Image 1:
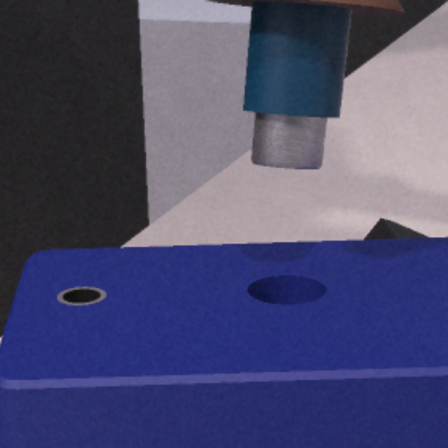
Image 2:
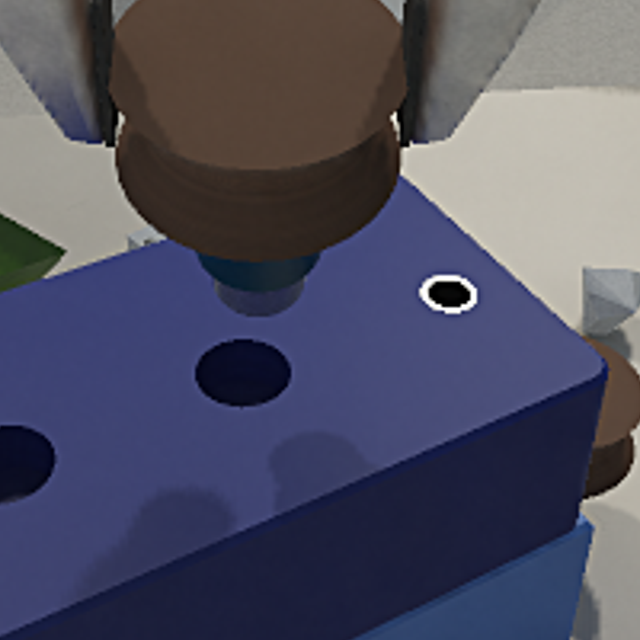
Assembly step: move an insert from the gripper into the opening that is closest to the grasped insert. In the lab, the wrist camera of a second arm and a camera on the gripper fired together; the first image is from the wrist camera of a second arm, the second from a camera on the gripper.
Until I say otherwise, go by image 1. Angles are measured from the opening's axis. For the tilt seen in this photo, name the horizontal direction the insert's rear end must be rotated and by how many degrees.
Left, 4.9°
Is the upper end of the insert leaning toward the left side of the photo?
No
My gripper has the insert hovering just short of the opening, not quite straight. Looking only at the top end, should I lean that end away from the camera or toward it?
Toward the camera.
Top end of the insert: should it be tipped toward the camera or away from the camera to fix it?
toward
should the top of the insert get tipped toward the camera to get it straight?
yes
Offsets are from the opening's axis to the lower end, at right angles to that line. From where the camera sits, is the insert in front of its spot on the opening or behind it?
behind
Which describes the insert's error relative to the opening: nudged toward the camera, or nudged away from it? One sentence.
It's nudged away from the camera.
